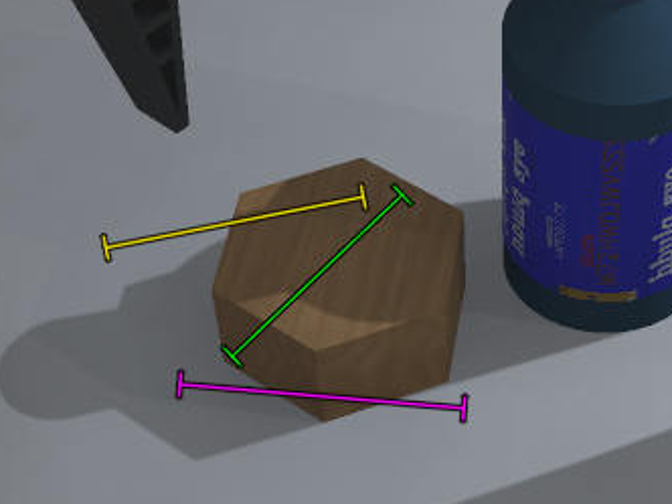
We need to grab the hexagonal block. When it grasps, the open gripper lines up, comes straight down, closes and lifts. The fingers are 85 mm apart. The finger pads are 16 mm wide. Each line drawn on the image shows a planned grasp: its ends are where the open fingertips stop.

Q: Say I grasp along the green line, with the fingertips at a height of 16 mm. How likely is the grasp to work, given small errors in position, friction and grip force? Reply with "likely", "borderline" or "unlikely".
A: likely
